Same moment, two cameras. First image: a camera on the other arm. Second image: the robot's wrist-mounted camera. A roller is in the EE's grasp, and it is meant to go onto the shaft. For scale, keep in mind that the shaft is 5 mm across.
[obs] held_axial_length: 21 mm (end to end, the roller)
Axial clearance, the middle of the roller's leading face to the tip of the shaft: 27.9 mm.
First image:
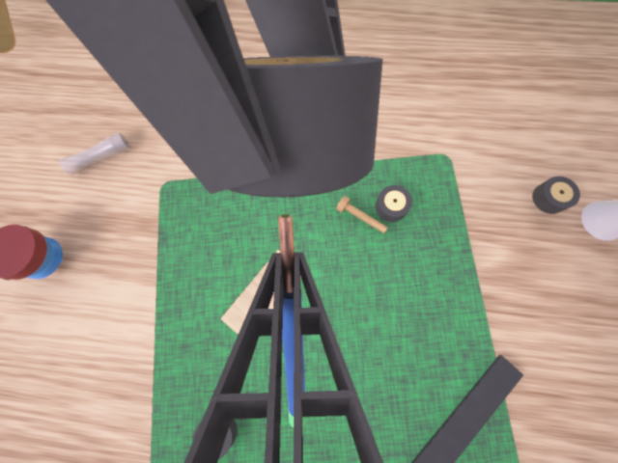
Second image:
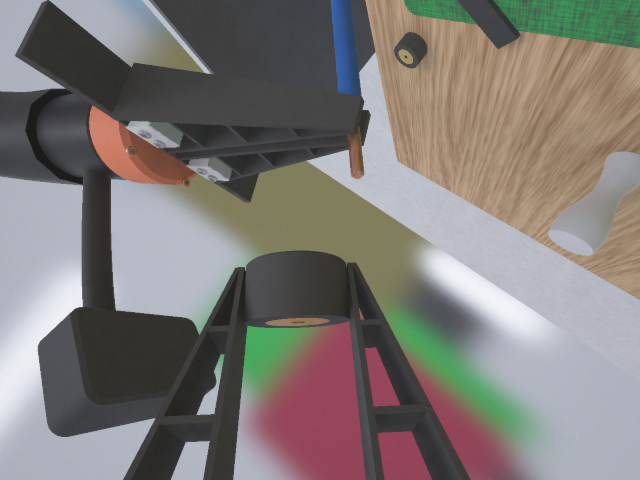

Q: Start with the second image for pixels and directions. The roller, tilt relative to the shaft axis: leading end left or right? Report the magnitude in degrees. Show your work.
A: Leading end at (296, 265)
20 mm back along its center line: (297, 320)
If it were straight, that would be at (297, 320)
The difference has a component of 0.0 px right
At about 2.81 px/mm, that's 0.0 / 2.81 = 0.0 mm
Its rear end leans asin(0.0 / 20) = 0° that way
So: 0°

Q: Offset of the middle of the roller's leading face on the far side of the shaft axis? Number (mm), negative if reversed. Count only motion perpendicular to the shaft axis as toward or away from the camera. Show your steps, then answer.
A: The second image: leading end at (296, 265), shaft at (357, 176)
The first image: leading end at (289, 164), shaft at (285, 216)
Let g be the gap along the axis, d the offset away from the second image's camera, and s the offset to the right in the second image
s ≈ -24.4 mm
In the second image it looks 29.9 mm out along the axis: 0.86 g + 0.5 d + 0.06 s = 29.9
In the first image it looks 1.8 mm across the axis (right is positive): 0.89 d + 0.45 s = 1.8
Solving: g = 28.1 mm, d = 14.4 mm
So: 14.4

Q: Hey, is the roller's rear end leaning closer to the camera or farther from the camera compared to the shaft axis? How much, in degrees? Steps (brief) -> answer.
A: If it were straight, the roller would be seen about 74° from end-on
It's seen about 74° from end-on
Its rear end leans 74 - 74 = 0°
So: 0°
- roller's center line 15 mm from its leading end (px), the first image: (286, 92)
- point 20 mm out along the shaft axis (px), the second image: (362, 227)
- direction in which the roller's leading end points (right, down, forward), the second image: [-0.04, -0.94, 0.35]
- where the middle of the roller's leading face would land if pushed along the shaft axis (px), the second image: (295, 199)
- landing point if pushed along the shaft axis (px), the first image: (294, 264)

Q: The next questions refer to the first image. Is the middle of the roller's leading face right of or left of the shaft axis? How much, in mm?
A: 2.1 mm right
